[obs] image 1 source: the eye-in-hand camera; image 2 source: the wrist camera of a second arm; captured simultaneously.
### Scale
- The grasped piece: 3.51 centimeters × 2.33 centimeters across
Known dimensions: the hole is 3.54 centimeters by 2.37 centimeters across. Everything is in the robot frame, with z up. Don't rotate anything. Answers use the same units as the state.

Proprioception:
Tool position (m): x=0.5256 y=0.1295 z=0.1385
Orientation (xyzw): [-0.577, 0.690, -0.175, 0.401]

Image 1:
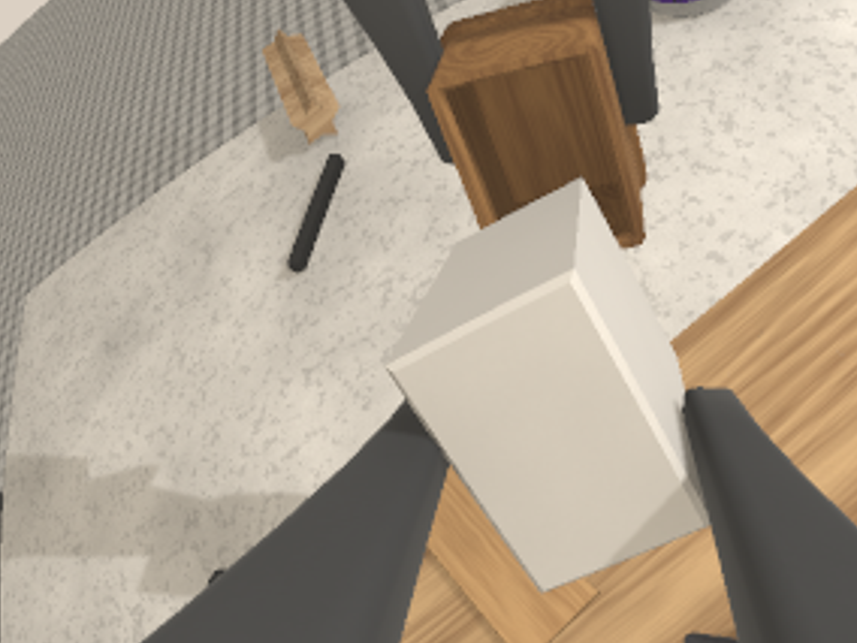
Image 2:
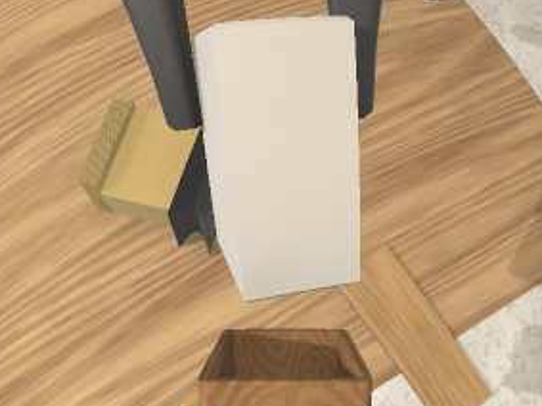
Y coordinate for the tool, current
0.1295 m

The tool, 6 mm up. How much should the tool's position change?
x=0.0000 y=0.0000 z=0.0060
